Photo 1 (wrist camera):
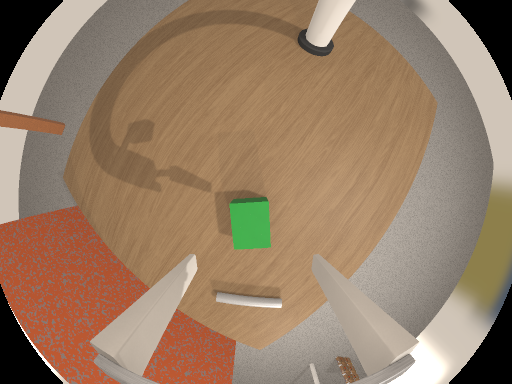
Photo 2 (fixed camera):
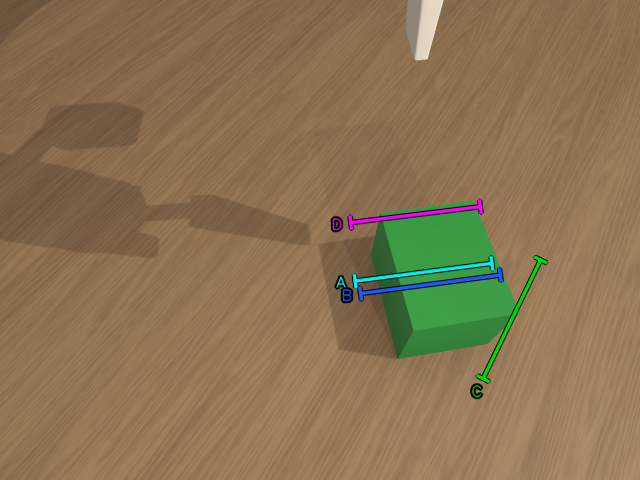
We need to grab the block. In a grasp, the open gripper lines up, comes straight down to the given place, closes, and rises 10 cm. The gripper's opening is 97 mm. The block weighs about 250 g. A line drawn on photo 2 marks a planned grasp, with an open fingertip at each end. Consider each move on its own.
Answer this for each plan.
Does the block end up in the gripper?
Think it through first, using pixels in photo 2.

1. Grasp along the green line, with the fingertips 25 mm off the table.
Open fingertips: [483, 378] and [540, 259]
Way in: clear.
The fingers overlap it by 31 mm from their tips.
They meet a corner or a slope.
That's too steep for friction to hold.
Answer: No.

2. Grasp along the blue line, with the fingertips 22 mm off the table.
Open fingertips: [360, 293] and [500, 275]
Way in: clear.
The fingers overlap it by 34 mm from their tips.
Width at the pads: 62 mm
Once gripped, the pads press on it head-on.
Weight: about 250 g
Center of mass: [435, 280], 2 mm horizontally from the middle of where it's gripped
The pads can hold that.
Answer: Yes.
